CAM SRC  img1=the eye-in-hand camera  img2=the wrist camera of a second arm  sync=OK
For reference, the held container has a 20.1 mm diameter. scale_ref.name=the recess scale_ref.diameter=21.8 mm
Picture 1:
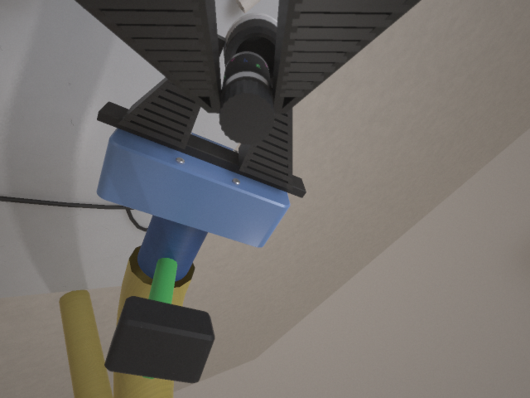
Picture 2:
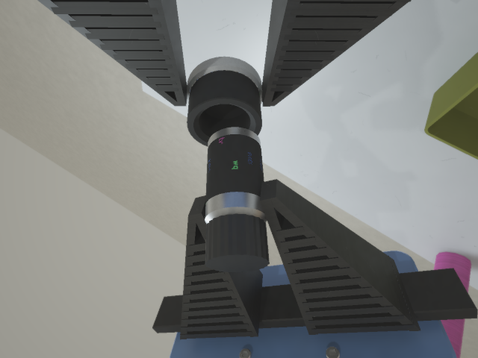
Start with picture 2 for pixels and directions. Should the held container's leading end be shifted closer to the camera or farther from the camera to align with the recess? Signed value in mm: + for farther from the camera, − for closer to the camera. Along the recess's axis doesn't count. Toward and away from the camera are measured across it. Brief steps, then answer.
Picture 2: leading end at [234, 141], recess at [224, 127]
Picture 1: leading end at [246, 73], recess at [257, 62]
Let g be the gap along the axis, d the offset away from picture 2's camera, and s the offset to the right in picture 2
s ≈ 3.7 mm
In picture 2 it looks 5.3 mm out along the axis: 0.74 g + 0.67 d - 0.01 s = 5.3
In picture 1 it looks 4.2 mm out along the axis: 0.28 g - 0.83 d - 0.48 s = 4.2
Solving: g = 10.5 mm, d = -3.7 mm
=> 3.7
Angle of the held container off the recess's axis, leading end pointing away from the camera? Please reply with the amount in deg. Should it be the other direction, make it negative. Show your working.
If it were straight, the held container would be seen about 50° from end-on
It's seen about 50° from end-on
Its rear end leans 50 - 50 = 0°
=> 0
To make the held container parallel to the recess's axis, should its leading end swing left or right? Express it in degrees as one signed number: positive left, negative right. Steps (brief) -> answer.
Leading end at [234, 141]
30 mm back along its center line: [235, 211]
If it were straight, that would be at [235, 211]
The difference has a component of 0.0 px right
At about 3.04 px/mm, that's 0.0 / 3.04 = 0.0 mm
Its rear end leans asin(0.0 / 30) = 0° that way
=> 0
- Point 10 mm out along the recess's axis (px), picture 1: [257, 69]
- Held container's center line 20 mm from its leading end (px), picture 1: [246, 90]
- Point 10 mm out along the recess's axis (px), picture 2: [224, 145]
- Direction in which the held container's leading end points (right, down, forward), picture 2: [-0.01, -0.85, 0.53]
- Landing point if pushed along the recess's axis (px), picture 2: [233, 120]
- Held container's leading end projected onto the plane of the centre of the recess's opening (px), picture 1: [246, 66]
